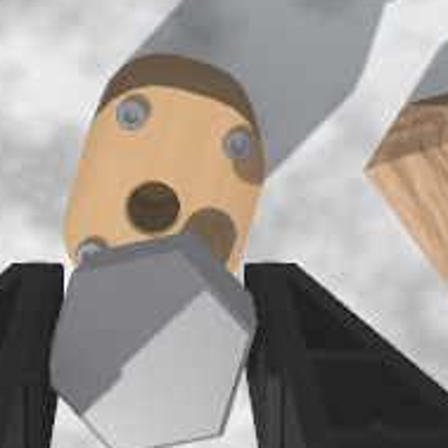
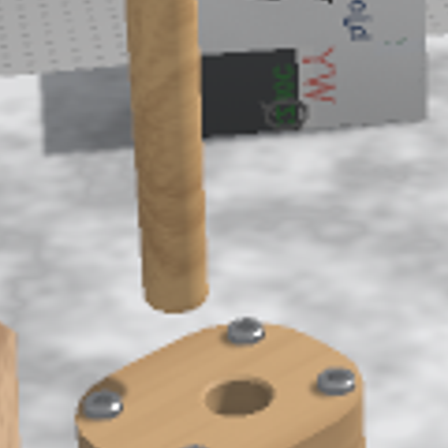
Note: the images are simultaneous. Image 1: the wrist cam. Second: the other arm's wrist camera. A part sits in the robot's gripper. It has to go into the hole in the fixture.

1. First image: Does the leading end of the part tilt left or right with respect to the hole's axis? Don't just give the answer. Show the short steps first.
Leading end at [209, 234]
50 mm back along its center line: [168, 313]
If it were straight, that would be at [216, 358]
The difference has a component of 47.8 px left
At about 9.34 px/mm, that's 47.8 / 9.34 = 5.1 mm
Its rear end leans asin(5.1 / 50) = 6° that way, so its leading end points right
Answer: right
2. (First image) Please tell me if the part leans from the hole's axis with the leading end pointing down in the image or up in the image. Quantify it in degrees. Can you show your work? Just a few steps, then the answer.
Leading end at [209, 234]
50 mm back along its center line: [168, 313]
If it were straight, that would be at [216, 358]
The difference has a component of 43.4 px up in the image
At about 8.9 px/mm, that's 43.4 / 8.9 = 4.9 mm
Its rear end leans asin(4.9 / 50) = 6° that way, so its leading end points down in the image
Answer: 6° down
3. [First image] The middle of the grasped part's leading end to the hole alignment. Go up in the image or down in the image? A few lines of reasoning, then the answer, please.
Leading end at [209, 234], hole at [153, 207]
Gap along the axis ≈ 11.7 mm
Pushed straight in, it lands at [208, 213]
Its miss has a component of 5.1 px down in the image
Scale that way ≈ 6.46 px/mm
Offset = 5.1 / 6.46 = 0.8 mm
Answer: up
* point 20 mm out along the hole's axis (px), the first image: [150, 244]
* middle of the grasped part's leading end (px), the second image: [175, 293]
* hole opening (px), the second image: [237, 395]
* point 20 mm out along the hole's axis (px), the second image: [227, 251]
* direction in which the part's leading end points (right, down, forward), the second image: [-0.07, 0.75, 0.65]
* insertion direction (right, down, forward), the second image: [-0.02, 0.83, 0.55]
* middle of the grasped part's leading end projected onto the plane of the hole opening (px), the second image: [182, 374]
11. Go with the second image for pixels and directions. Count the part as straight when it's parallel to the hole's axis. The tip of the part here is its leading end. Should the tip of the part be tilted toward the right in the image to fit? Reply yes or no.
yes
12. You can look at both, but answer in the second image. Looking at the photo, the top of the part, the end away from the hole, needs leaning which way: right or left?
left
